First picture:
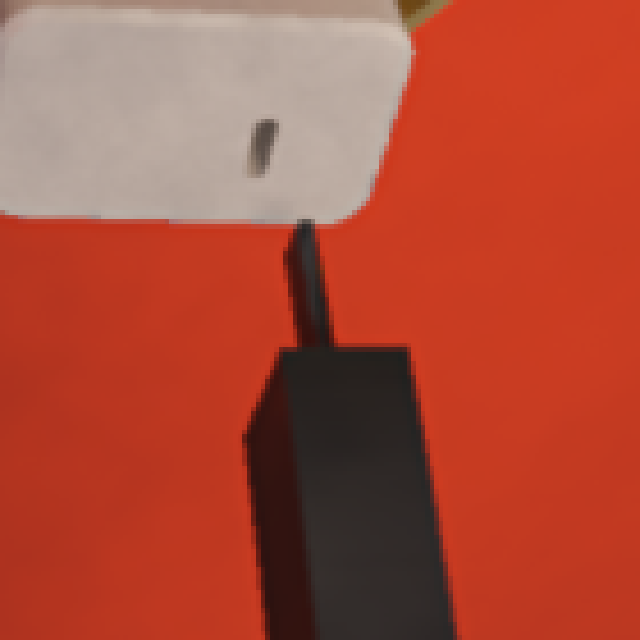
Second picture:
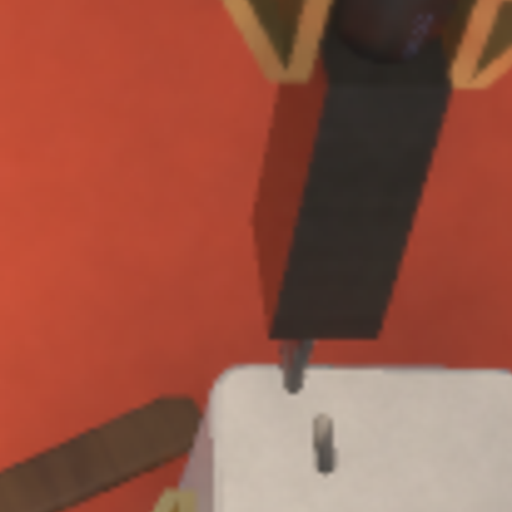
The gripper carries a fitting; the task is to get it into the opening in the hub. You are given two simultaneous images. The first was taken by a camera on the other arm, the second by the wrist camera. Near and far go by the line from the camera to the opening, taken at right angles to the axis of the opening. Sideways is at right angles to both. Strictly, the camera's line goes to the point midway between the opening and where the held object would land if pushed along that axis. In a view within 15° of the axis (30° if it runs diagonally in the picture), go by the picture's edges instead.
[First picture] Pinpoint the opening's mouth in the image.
(260,149)
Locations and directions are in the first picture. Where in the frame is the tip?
(299,239)
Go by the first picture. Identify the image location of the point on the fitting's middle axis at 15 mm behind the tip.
(328,429)
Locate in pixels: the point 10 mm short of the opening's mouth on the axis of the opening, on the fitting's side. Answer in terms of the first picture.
(286,251)
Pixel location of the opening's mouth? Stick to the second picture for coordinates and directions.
(324,443)
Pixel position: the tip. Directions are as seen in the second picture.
(290,369)
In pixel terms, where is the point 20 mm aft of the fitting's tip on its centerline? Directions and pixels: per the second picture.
(329,213)
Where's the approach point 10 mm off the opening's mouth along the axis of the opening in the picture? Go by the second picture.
(347,396)
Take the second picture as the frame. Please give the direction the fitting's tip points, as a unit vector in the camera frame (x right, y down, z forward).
[-0.02, 0.67, 0.74]
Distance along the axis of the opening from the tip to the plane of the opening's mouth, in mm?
3.5 mm
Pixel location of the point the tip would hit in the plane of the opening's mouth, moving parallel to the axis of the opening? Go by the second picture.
(283,386)
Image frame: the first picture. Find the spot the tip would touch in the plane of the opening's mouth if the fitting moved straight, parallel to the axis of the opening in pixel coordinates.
(290,205)
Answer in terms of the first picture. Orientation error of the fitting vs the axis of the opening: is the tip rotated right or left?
Right
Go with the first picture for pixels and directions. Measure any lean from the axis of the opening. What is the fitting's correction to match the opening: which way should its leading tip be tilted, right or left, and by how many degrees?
Left, 4 degrees
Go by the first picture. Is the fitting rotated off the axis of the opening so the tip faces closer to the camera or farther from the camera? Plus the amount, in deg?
11° closer
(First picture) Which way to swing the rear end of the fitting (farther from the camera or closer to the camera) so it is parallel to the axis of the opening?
Closer
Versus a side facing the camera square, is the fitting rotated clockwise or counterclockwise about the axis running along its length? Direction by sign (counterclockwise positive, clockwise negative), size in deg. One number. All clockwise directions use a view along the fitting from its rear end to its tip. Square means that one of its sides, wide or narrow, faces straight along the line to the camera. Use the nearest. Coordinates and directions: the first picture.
-18
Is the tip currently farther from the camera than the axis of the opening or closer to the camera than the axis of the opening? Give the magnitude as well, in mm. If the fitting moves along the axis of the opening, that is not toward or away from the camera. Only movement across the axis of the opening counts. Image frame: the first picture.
6.1 mm farther
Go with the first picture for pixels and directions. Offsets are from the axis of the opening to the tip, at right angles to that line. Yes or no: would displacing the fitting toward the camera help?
Yes
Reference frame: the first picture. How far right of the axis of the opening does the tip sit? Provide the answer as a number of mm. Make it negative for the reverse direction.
+1.0
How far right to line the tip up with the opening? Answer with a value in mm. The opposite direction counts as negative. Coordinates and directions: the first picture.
-1.0
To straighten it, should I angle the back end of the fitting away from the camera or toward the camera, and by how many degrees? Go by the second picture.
Toward the camera, 11 degrees
